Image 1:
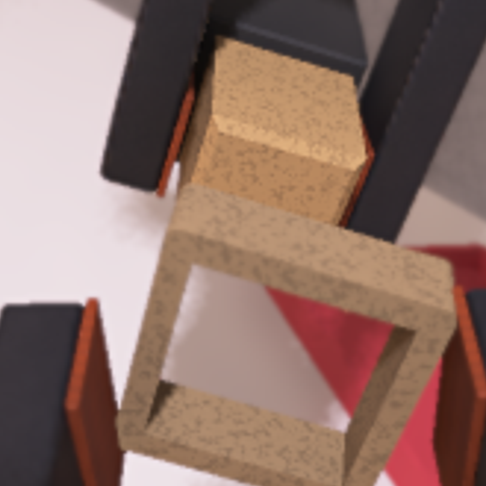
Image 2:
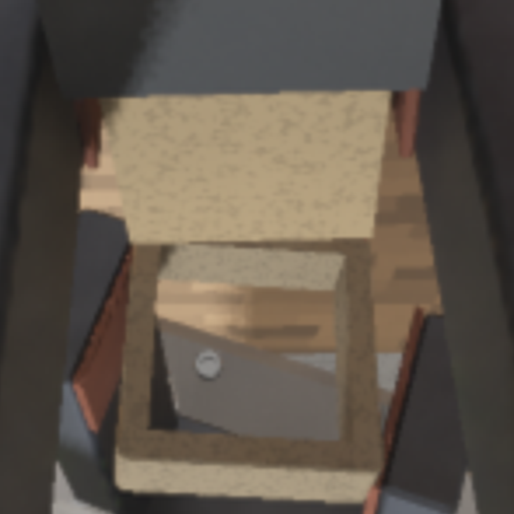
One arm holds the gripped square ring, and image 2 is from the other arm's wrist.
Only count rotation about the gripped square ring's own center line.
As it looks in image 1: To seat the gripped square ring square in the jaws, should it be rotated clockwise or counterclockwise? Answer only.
counterclockwise
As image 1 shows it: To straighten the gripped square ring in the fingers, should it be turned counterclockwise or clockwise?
counterclockwise
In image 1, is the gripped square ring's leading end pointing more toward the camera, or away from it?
away
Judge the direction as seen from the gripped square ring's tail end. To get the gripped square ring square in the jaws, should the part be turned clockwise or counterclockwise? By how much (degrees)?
18° counterclockwise
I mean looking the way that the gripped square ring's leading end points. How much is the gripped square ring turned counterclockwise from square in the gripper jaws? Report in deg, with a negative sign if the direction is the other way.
-18
